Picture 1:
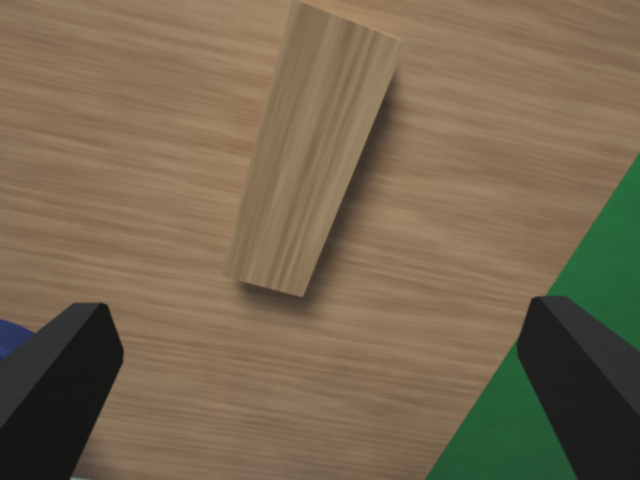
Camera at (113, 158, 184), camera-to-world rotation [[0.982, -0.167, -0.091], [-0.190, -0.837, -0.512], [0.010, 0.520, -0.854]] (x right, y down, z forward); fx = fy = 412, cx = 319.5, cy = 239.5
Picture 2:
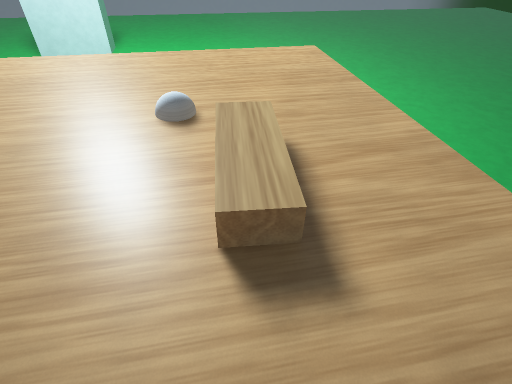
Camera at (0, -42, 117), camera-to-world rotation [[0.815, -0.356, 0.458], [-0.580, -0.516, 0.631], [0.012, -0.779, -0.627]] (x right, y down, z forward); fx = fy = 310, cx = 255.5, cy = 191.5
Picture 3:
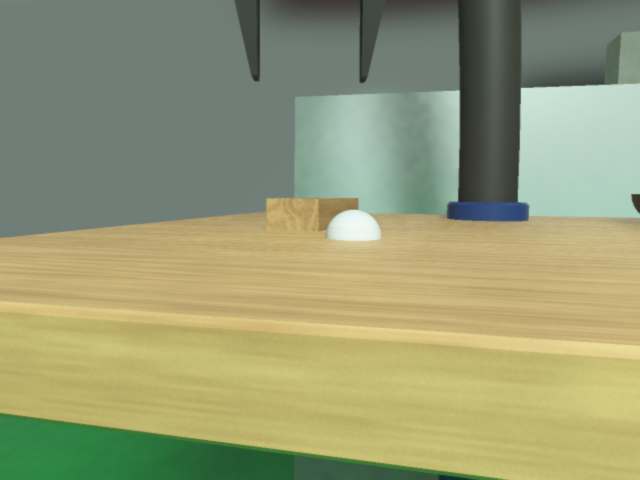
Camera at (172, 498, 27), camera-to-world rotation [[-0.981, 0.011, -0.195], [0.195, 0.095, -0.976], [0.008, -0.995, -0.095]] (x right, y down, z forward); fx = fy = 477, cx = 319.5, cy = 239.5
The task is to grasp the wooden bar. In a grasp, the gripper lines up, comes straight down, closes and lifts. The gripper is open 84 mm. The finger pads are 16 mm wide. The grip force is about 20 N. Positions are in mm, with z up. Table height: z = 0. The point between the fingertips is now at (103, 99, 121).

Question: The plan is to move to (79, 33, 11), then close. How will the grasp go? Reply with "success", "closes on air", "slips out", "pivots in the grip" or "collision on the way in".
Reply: slips out
